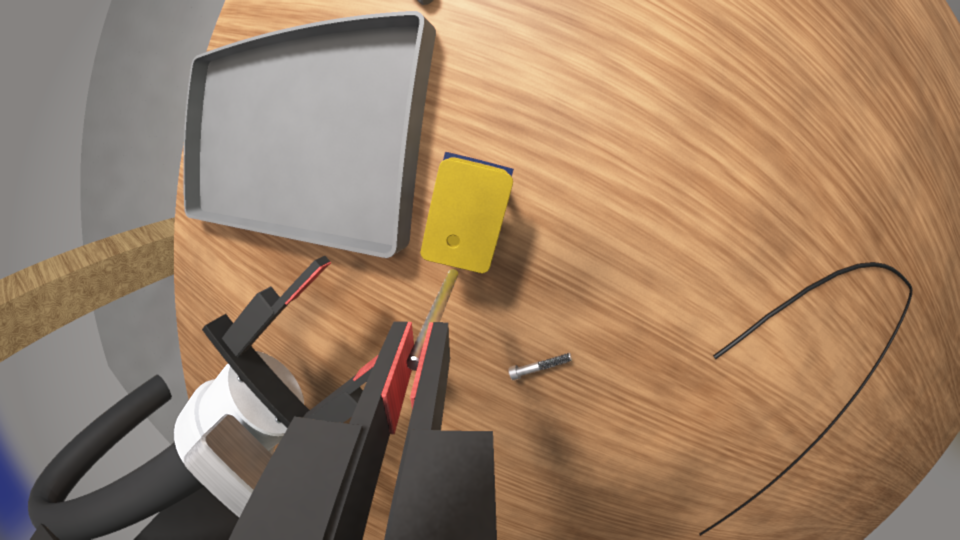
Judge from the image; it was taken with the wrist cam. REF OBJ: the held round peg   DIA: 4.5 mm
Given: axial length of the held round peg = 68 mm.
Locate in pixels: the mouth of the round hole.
x=453, y=241
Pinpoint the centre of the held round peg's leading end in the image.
x=453, y=273
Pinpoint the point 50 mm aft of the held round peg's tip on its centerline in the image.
x=428, y=331
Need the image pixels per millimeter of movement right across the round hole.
2.1
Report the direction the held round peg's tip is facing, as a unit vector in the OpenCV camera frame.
[0.08, -0.36, 0.93]
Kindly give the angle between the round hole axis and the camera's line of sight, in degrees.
16°
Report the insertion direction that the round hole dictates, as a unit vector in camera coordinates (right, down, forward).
[0.00, -0.37, 0.93]
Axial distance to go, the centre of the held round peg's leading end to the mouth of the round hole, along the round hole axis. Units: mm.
17 mm
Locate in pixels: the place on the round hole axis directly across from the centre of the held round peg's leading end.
x=450, y=252
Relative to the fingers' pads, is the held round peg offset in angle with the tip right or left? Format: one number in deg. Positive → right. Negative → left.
5
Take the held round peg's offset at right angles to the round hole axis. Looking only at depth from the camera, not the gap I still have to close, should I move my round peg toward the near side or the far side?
Toward the near side.
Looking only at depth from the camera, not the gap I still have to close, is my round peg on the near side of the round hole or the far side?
It's on the far side.
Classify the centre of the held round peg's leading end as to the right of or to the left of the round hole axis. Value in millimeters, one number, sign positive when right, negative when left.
3
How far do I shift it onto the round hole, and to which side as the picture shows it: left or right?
3 mm to the left
